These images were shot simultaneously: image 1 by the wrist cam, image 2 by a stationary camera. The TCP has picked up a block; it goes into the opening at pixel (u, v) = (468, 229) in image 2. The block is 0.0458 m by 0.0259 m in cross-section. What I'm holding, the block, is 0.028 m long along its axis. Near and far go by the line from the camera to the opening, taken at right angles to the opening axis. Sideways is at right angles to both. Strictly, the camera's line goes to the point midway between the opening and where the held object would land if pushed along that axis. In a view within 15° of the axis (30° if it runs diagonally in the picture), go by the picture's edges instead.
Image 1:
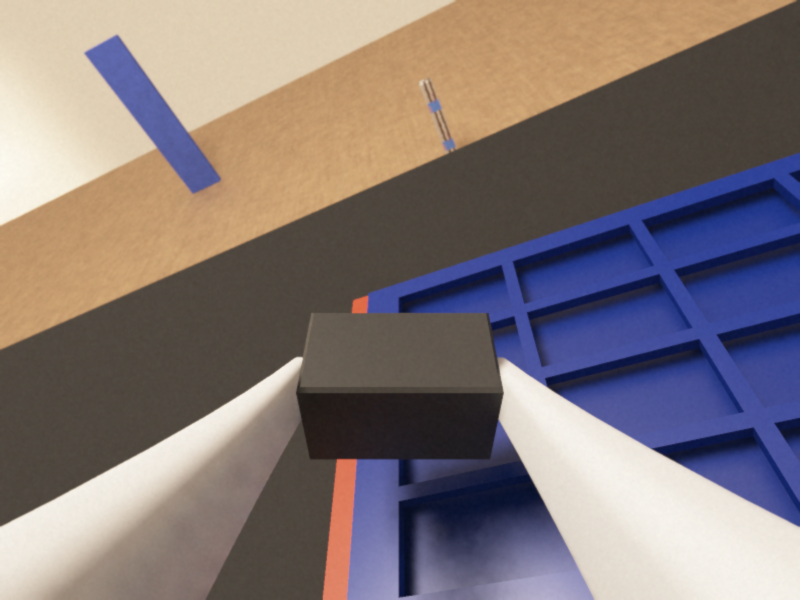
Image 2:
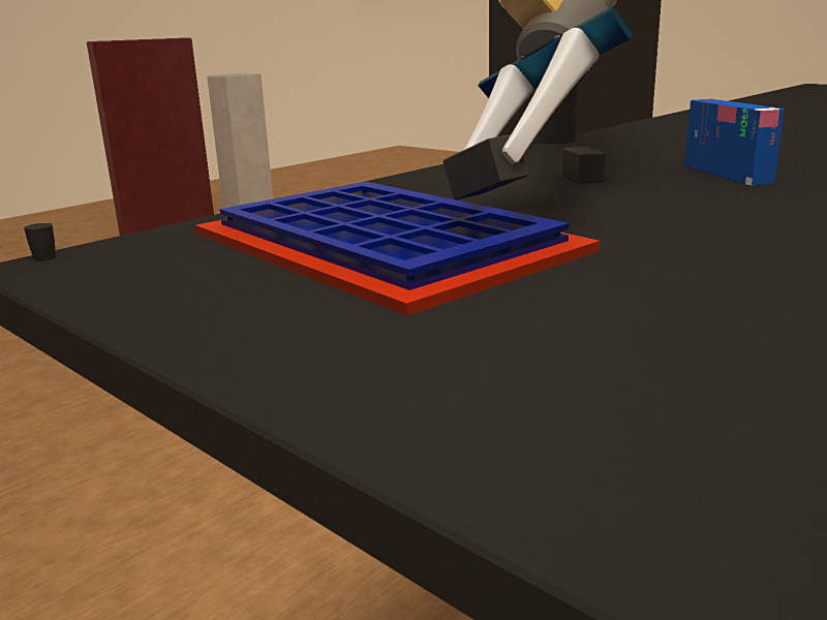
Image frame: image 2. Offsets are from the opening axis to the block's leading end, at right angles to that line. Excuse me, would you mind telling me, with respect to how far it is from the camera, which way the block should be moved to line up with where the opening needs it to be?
Farther from the camera
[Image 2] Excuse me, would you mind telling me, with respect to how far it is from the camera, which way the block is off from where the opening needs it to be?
Too near the camera
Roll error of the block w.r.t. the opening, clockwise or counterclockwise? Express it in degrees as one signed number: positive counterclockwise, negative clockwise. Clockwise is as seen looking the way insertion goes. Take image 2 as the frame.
0.0
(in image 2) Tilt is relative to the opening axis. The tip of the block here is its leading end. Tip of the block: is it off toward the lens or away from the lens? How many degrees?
Toward the lens, 16.3°
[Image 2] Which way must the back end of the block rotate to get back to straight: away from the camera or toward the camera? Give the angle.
Toward the camera, 16.3°
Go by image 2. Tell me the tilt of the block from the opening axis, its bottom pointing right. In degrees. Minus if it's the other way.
16.2
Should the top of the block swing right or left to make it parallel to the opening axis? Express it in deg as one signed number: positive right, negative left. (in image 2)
16.2
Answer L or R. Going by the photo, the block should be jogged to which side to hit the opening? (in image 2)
L
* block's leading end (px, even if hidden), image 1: (400, 419)
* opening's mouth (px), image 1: (466, 432)
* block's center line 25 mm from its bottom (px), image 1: (400, 356)
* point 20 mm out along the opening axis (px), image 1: (444, 396)
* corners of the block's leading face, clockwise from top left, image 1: (324, 384), (475, 384), (485, 458), (314, 458)
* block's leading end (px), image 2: (490, 188)
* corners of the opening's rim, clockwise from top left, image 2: (430, 227), (458, 220), (507, 231), (479, 239)
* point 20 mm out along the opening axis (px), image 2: (468, 200)
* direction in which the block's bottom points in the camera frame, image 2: [0.29, 0.96, 0.05]
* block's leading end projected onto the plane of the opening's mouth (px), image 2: (490, 229)
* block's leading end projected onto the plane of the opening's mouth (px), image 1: (434, 468)
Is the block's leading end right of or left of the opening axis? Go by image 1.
left
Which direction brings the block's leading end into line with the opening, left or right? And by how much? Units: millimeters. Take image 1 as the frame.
right, 14.1 mm
